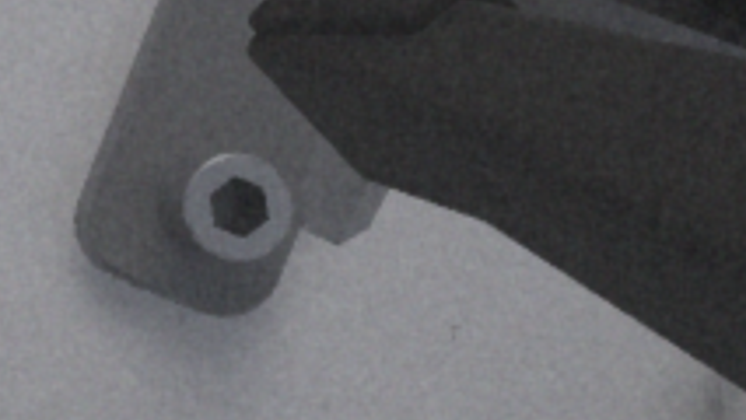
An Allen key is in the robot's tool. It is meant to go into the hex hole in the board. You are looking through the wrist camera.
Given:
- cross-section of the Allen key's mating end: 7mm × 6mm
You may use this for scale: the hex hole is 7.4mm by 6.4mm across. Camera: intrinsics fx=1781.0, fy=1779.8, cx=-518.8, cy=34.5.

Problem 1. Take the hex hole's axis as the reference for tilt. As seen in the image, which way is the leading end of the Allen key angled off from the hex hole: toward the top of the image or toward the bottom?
bottom
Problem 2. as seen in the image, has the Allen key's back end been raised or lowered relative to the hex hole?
it's been raised.
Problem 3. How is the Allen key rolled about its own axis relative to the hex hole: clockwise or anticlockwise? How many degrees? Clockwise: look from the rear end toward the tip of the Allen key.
Clockwise, 7°
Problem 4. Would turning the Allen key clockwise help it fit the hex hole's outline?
No.
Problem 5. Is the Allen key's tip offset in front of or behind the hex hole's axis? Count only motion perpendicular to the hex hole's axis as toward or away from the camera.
In front
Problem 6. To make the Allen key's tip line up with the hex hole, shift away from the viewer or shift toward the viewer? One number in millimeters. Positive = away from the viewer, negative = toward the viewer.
2
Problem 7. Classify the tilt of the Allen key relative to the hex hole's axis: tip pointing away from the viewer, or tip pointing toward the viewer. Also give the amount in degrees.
Away, 20°
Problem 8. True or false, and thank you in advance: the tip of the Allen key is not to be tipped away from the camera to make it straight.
True
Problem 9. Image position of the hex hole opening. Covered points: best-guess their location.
[239, 207]
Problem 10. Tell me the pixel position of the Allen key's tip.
[333, 213]
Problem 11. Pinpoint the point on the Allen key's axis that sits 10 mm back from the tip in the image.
[344, 186]
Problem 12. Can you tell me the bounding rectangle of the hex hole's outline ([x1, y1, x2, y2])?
[210, 177, 268, 237]
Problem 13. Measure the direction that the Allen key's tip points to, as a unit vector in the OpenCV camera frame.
[0.31, 0.34, 0.89]
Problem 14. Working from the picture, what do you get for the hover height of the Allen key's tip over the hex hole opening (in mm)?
28 mm
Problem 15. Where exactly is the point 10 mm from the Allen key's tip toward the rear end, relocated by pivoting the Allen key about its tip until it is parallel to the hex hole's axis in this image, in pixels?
[382, 218]
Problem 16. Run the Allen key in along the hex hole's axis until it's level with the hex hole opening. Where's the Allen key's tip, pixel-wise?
[219, 200]
